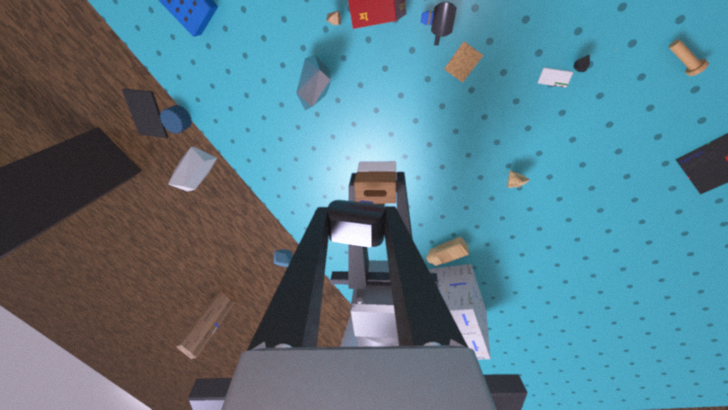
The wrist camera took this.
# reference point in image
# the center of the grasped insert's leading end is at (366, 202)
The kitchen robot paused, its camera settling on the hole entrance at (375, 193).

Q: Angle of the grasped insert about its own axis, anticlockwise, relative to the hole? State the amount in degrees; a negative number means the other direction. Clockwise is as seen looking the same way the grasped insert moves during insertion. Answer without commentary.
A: -2
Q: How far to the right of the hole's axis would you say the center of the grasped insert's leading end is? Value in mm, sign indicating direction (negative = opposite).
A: -4.2
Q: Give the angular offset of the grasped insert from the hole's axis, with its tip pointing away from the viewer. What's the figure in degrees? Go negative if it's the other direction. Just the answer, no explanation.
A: 6
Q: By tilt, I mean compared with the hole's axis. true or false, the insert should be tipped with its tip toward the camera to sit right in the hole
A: true
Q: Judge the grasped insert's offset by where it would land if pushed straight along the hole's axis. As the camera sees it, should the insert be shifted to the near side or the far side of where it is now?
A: the near side
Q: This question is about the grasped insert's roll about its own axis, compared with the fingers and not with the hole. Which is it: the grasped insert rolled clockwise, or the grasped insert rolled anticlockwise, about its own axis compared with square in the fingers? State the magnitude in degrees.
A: 0°
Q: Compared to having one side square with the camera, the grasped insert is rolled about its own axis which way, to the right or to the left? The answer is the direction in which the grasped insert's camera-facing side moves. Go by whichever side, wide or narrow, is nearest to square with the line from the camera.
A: Left
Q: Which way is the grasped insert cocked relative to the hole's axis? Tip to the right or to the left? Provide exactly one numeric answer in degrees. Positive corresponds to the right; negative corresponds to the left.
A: 9
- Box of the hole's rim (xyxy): [363, 190, 386, 196]
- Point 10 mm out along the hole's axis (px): (374, 203)
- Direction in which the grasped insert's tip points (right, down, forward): [0.25, -0.48, 0.84]
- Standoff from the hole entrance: 8.5 mm
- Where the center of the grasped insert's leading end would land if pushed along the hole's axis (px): (367, 194)
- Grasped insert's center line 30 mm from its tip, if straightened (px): (361, 236)
